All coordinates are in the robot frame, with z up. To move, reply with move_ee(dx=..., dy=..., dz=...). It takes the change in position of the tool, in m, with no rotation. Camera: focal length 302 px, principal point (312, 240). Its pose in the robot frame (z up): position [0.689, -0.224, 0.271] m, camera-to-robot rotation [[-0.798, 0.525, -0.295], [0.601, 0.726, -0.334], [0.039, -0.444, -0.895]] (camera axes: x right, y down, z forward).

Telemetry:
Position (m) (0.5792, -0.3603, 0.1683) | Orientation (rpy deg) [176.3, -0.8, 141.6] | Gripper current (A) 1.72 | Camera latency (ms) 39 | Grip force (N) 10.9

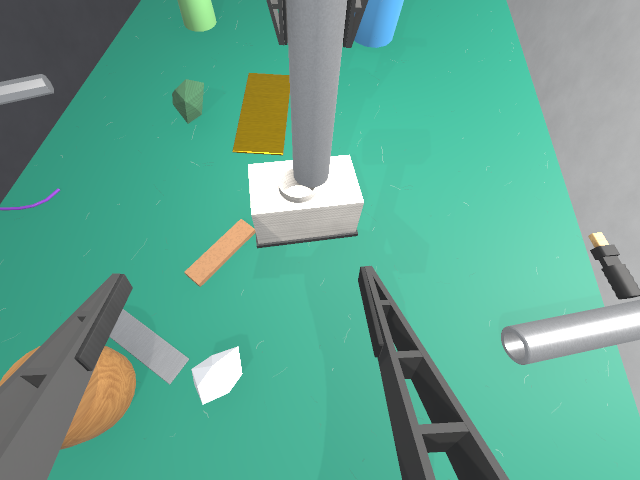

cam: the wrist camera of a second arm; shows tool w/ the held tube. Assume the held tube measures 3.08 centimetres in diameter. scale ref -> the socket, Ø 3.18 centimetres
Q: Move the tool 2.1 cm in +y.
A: move_ee(dx=0.0000, dy=0.0210, dz=0.0000)
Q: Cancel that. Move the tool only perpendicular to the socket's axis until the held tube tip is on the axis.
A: move_ee(dx=0.0133, dy=-0.0006, dz=0.0004)
